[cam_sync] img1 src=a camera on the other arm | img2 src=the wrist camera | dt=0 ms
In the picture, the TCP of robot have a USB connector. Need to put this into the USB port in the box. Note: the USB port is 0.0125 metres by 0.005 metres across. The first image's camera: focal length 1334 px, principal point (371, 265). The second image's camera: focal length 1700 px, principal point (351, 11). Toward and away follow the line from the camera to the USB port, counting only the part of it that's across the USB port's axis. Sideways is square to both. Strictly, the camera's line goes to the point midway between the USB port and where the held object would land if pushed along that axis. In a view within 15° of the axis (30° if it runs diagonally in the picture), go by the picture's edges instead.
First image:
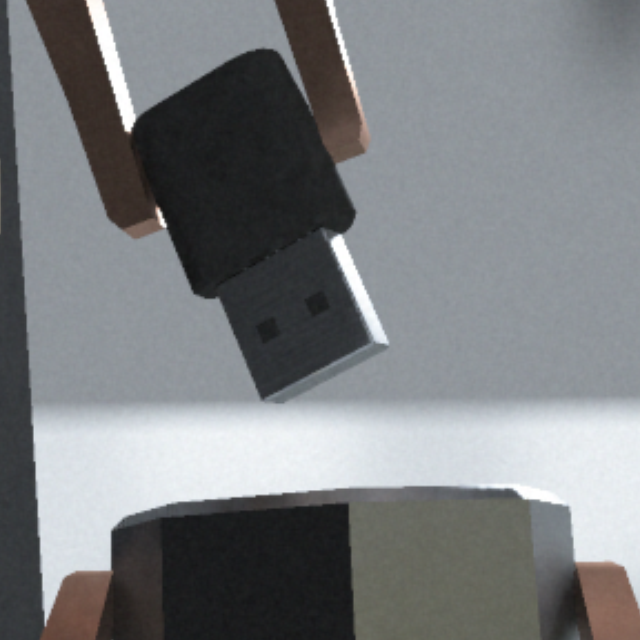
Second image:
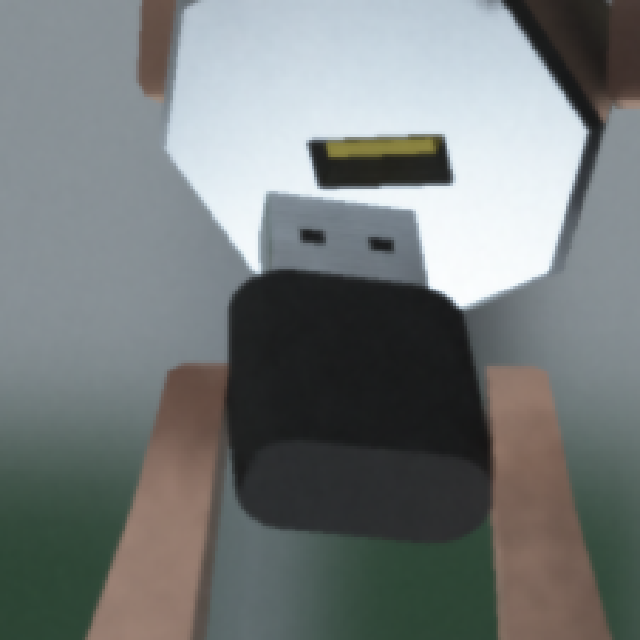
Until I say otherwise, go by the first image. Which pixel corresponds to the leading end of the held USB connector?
(326, 375)
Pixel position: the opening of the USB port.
(333, 506)
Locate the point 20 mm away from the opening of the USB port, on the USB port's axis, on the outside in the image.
(323, 288)
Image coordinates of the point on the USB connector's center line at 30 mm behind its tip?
(206, 94)
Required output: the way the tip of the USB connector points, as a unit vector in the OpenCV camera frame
[0.40, 0.88, -0.26]
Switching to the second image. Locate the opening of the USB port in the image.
(379, 162)
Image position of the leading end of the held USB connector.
(336, 222)
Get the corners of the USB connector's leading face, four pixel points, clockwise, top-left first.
(266, 188), (417, 208), (405, 255), (256, 237)
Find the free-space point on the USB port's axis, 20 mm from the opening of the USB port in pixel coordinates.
(307, 303)
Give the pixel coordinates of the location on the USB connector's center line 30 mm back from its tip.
(365, 493)
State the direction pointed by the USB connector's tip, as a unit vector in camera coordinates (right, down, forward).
[-0.07, -0.45, 0.89]
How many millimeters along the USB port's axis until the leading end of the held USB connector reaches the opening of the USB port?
11.6 mm
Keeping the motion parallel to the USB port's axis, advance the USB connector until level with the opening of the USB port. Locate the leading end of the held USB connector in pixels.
(376, 145)
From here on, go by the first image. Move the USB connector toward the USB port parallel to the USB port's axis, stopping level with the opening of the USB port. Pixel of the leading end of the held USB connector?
(333, 505)
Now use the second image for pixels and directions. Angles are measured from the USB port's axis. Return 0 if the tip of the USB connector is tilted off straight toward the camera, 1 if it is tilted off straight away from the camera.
1
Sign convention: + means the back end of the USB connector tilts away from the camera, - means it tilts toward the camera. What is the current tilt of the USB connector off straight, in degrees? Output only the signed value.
-9
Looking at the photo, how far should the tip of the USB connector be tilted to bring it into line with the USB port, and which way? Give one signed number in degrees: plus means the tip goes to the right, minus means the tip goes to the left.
18°
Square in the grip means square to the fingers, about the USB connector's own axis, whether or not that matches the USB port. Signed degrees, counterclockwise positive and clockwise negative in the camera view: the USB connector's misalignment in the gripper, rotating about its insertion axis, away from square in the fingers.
-12°
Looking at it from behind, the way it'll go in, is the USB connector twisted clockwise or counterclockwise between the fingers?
clockwise
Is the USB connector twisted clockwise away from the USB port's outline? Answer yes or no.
Yes
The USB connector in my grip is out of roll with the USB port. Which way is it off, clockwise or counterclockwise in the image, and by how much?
Clockwise, by 24°.
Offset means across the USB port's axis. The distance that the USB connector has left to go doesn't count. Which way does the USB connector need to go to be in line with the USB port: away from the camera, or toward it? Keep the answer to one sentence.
It needs to go away from the camera.
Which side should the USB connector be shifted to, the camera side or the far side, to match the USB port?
The far side, 1.4 mm.
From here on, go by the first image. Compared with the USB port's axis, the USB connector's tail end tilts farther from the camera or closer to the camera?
Farther
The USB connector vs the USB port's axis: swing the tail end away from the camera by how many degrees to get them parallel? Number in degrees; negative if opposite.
-3
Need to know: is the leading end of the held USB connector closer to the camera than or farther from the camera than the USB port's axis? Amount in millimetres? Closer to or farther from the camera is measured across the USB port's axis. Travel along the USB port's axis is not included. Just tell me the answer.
Closer, 1.6 mm
